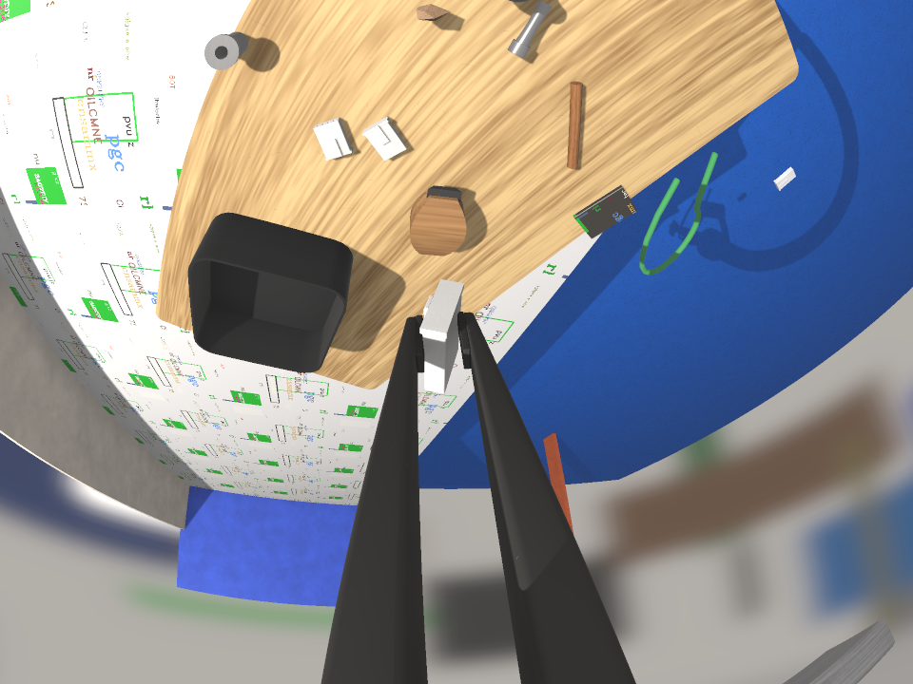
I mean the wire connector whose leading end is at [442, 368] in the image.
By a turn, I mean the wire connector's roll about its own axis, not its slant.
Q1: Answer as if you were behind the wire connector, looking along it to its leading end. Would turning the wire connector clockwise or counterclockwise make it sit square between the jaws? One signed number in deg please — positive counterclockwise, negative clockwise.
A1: +17.9
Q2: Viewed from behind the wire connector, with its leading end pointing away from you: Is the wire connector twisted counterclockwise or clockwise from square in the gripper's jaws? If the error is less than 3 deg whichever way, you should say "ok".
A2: Clockwise
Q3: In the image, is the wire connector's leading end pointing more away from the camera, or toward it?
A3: Away
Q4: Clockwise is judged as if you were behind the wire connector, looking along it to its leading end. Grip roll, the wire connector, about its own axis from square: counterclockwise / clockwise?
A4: Clockwise
